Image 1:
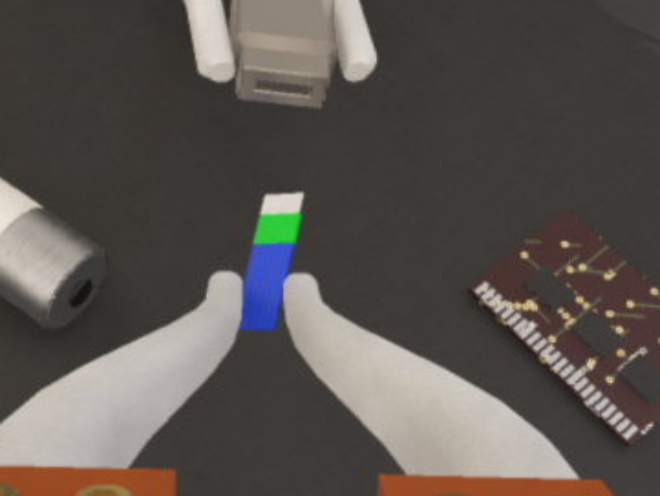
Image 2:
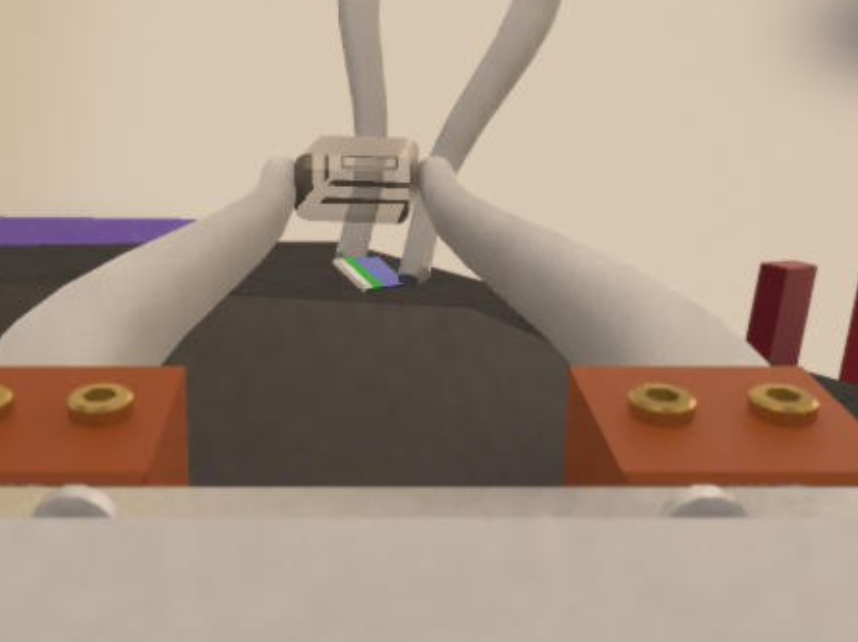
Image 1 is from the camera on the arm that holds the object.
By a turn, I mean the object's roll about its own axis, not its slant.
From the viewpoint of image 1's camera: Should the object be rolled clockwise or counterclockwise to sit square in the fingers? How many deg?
Clockwise, 30 deg
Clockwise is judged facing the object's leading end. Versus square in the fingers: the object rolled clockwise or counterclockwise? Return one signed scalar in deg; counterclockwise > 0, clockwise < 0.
-30
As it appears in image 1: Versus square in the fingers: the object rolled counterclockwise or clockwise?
Counterclockwise
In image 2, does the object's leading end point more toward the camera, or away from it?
Toward
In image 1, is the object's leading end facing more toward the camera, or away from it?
Away
